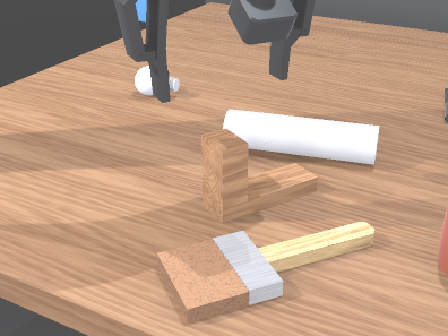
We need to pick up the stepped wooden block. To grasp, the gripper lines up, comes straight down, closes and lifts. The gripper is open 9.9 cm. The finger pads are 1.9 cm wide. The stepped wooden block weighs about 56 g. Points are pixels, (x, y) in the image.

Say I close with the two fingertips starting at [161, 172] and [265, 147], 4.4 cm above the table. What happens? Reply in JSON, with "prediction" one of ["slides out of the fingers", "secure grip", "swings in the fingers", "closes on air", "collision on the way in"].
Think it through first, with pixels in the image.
Way in: clear.
The fingers overlap it by 2.4 cm from their tips.
Width at the pads: 2.4 cm
Once gripped, the pads press on it head-on.
Weight: about 56 g
Center of mass: [244, 180], 2.3 cm horizontally from the middle of where it's gripped
The pads can hold that.
Answer: {"prediction": "secure grip"}
